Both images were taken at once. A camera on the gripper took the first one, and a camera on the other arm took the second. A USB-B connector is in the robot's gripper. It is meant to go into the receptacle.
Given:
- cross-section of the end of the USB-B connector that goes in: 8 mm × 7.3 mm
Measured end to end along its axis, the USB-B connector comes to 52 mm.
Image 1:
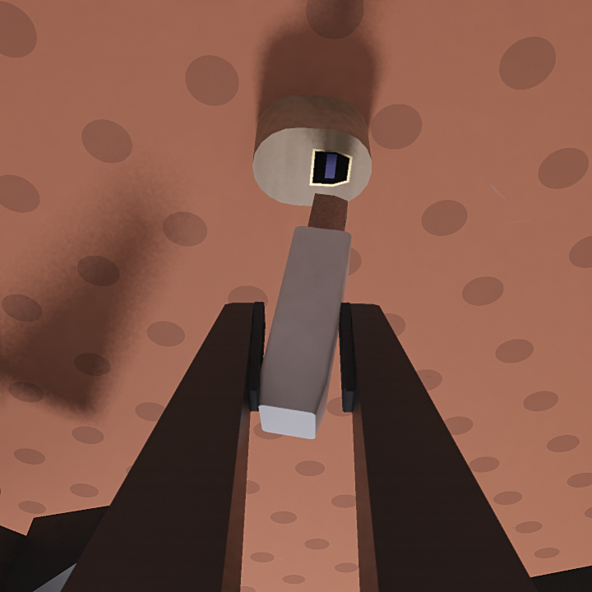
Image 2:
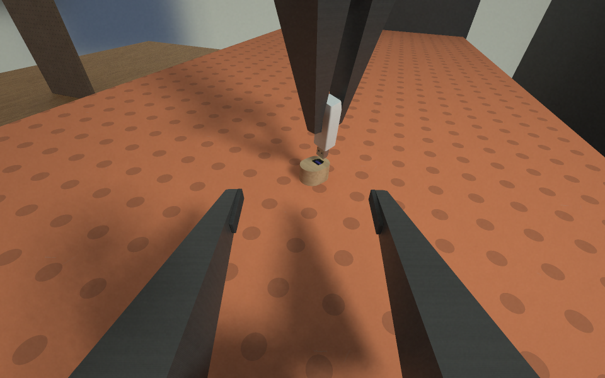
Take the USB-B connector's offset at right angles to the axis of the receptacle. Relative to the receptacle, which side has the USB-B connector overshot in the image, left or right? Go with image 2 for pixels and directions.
Right
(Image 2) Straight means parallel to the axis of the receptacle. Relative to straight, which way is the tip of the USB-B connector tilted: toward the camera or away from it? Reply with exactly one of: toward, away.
away
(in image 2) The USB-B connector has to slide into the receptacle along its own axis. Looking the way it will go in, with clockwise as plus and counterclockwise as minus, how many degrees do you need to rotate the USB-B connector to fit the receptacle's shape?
+4°
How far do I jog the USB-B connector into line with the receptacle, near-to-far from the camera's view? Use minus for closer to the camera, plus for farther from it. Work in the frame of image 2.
+2.8 mm
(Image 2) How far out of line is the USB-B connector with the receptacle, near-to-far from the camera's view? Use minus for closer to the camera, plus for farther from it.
-2.8 mm
